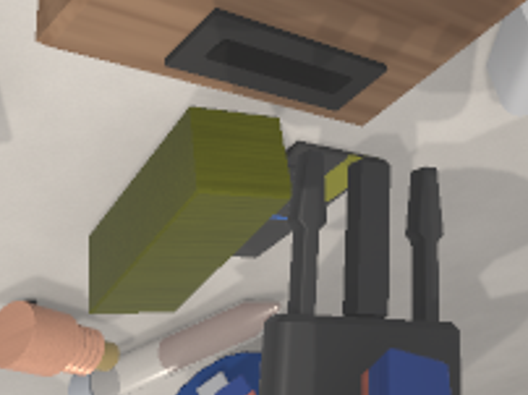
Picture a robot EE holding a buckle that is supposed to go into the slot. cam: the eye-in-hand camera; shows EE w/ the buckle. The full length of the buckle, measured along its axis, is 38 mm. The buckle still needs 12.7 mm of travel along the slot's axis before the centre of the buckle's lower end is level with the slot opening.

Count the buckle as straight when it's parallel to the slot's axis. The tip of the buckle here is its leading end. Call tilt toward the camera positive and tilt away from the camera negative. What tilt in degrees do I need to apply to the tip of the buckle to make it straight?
-13°
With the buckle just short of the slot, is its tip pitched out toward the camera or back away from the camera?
Out toward the camera
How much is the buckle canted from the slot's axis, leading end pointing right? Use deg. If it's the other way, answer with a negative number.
+15
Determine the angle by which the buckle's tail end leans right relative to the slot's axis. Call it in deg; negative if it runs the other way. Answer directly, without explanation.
-15
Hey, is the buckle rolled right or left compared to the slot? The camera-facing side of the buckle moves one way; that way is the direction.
left
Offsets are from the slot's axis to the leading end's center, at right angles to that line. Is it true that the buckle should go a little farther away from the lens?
No
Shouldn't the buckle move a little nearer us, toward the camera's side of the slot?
Yes
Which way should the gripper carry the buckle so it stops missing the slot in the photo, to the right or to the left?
It should carry it to the left.
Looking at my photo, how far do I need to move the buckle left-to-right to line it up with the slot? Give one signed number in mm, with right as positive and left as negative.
-10 mm
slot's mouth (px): (283, 68)
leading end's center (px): (369, 162)
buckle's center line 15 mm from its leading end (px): (366, 263)
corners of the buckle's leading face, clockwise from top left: (296, 155), (309, 149), (438, 168), (422, 173)
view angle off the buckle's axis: 77°
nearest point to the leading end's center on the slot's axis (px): (296, 140)
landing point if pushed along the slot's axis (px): (351, 94)
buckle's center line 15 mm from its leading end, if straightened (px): (392, 254)
